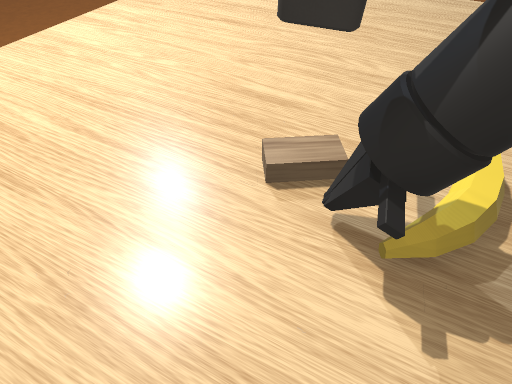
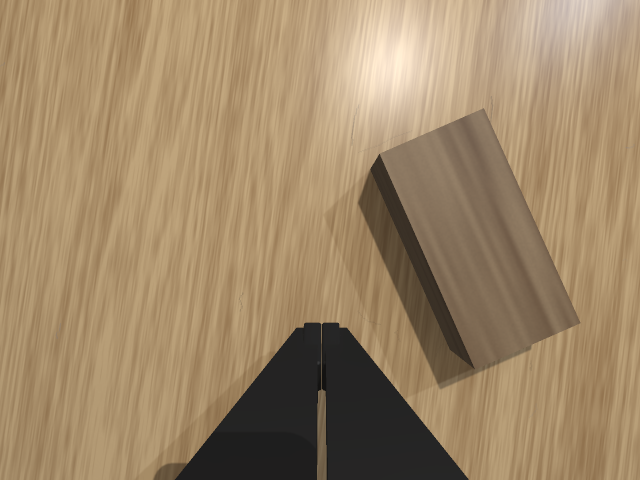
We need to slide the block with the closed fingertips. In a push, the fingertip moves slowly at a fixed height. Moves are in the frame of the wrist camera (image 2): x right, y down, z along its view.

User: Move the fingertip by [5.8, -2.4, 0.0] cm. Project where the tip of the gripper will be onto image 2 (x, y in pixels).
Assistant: [511, 256]

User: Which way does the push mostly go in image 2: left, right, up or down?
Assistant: right

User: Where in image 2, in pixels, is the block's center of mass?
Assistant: [465, 238]

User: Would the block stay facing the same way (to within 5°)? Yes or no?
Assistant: No
